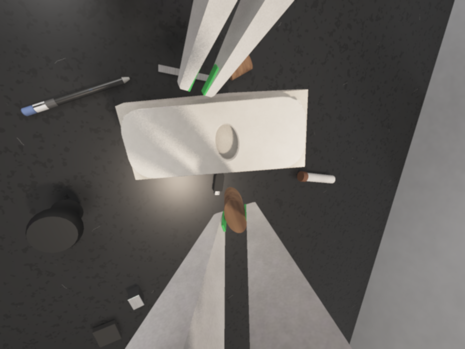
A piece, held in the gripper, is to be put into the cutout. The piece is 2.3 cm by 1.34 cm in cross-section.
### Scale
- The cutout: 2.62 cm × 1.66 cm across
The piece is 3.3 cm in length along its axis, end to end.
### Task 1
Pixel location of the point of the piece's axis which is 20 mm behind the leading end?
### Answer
(234, 209)
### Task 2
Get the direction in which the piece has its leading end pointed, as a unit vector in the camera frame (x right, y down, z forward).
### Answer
[-0.05, -0.22, 0.97]
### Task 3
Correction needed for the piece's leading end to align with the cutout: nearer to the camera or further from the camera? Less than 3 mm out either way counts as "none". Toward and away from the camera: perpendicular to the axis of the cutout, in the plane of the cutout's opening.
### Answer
nearer
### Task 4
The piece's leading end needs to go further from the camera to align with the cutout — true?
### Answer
no
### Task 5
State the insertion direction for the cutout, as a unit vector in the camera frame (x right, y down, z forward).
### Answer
[-0.01, -0.39, 0.92]
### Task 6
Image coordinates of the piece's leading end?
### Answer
(233, 200)
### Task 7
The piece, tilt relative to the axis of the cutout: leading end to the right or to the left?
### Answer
left
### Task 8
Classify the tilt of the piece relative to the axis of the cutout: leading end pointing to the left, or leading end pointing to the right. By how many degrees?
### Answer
2 degrees left
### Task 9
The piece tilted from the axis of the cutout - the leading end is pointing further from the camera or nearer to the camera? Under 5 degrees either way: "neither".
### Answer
further
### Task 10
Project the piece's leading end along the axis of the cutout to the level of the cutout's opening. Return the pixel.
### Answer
(233, 197)
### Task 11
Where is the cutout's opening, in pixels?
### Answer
(226, 142)
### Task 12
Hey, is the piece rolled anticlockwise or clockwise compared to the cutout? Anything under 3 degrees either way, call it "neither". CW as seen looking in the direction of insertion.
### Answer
anticlockwise
